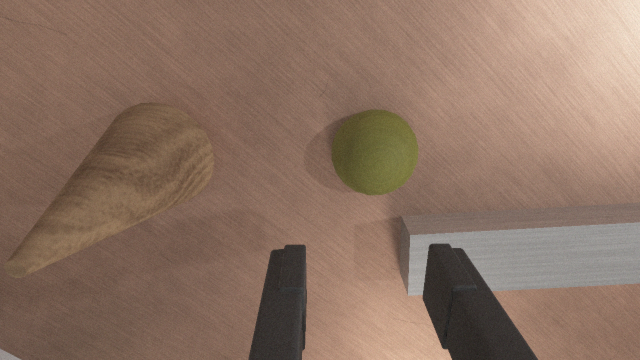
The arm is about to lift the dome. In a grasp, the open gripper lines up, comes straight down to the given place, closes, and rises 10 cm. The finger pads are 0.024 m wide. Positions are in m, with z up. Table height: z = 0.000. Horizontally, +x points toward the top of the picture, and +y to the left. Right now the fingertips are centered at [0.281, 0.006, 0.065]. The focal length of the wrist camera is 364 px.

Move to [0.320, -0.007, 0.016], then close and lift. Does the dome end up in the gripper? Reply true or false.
false
